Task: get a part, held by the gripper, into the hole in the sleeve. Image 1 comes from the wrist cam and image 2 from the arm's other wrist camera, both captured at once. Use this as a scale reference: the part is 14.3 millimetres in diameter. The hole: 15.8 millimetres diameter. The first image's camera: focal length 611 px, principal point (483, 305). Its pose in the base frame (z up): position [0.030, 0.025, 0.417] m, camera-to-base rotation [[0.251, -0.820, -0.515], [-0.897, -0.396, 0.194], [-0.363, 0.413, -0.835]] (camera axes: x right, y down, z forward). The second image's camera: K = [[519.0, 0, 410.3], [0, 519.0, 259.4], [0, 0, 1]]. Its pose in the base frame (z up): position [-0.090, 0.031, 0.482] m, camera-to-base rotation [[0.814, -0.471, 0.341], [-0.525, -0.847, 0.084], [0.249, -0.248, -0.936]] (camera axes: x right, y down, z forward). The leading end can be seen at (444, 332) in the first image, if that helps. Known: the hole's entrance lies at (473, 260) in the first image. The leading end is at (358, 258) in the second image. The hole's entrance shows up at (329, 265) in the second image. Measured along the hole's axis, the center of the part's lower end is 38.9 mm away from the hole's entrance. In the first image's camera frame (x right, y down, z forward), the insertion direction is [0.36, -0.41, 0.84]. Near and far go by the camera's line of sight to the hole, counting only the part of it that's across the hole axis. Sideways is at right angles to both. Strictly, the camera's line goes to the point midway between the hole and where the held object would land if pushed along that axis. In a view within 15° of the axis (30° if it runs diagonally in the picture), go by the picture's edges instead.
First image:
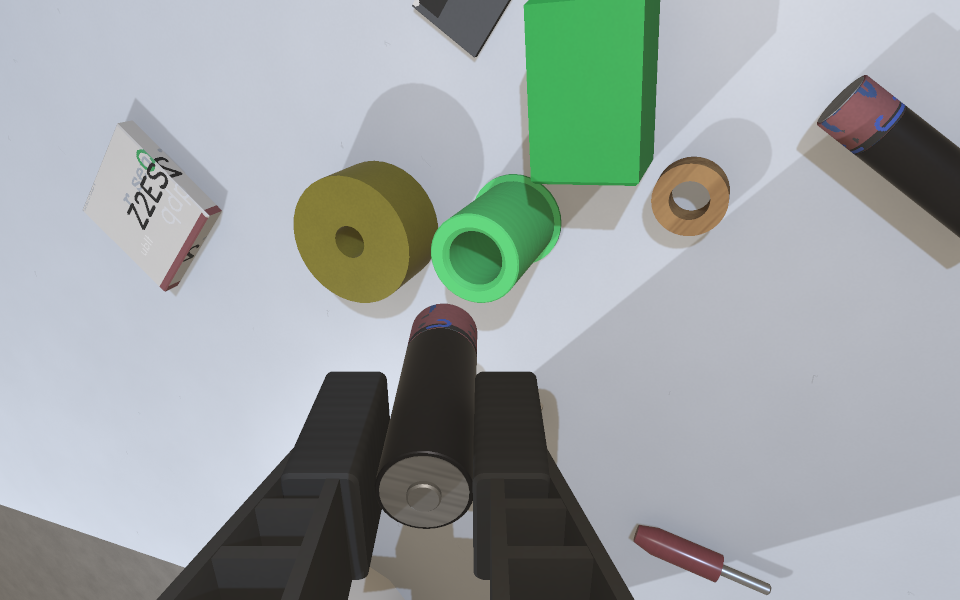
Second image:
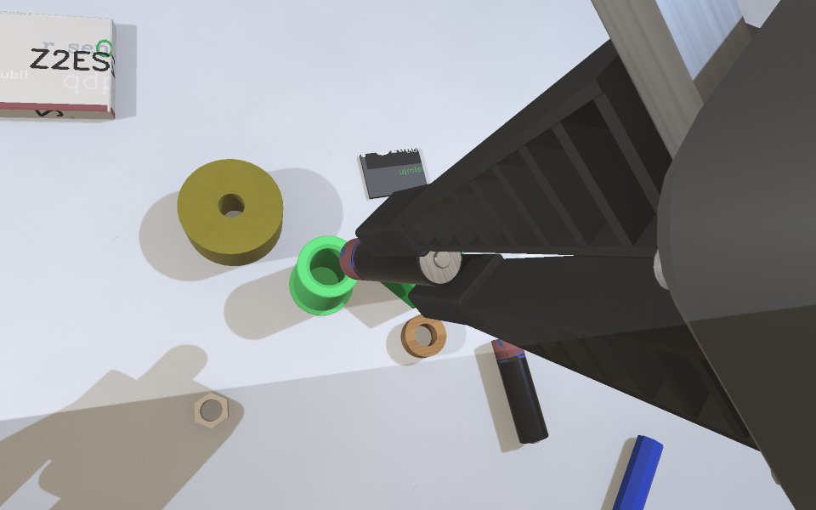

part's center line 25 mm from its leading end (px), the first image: (436, 396)
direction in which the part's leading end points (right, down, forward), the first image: [0.00, -0.42, 0.91]
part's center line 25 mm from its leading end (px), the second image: (393, 258)
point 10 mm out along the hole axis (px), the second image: (331, 259)
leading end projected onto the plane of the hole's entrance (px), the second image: (343, 282)
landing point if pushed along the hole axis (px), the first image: (504, 267)

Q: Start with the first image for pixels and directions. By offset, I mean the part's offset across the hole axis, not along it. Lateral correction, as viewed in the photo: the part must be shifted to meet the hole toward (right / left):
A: Left

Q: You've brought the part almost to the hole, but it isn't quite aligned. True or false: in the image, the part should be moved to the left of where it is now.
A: True

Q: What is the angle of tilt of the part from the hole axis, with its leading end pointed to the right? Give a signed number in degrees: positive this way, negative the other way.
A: -15

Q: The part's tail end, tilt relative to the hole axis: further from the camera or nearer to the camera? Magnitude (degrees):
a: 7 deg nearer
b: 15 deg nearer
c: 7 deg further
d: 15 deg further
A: b

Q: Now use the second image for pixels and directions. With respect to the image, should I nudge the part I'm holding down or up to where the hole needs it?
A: up

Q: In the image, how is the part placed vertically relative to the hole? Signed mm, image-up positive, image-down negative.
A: -6.7 mm
